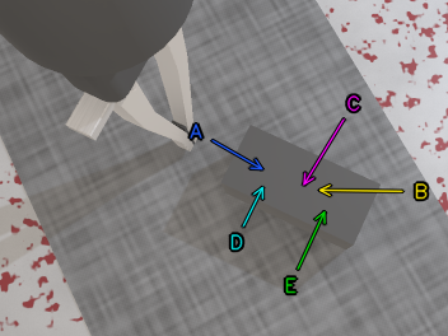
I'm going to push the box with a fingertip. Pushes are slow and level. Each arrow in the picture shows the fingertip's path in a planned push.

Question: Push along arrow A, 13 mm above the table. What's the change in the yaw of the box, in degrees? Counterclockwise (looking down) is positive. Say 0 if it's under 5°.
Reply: 0
